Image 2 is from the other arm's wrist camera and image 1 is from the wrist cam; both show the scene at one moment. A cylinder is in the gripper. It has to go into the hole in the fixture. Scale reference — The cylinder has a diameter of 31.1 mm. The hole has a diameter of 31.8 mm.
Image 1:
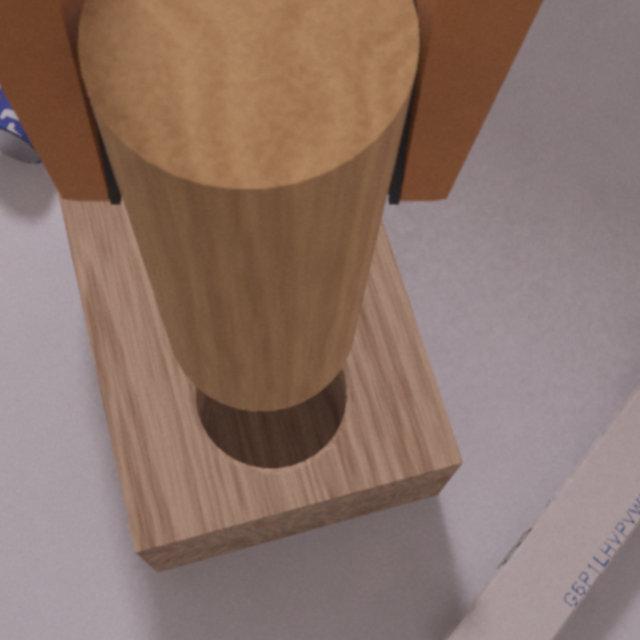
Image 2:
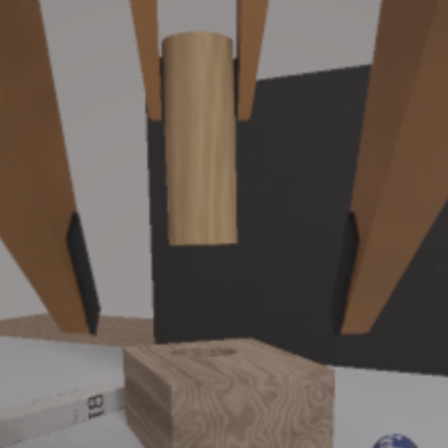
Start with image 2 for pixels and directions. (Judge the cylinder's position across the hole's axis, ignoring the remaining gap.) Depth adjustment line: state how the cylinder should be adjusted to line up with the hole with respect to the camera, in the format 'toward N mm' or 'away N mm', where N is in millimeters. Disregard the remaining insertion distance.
toward 0.9 mm
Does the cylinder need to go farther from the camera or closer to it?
Closer to the camera, by 0.9 mm.
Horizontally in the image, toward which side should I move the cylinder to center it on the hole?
The left.
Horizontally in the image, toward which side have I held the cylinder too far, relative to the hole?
The right.
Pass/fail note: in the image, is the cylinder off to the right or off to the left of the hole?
Off to the right
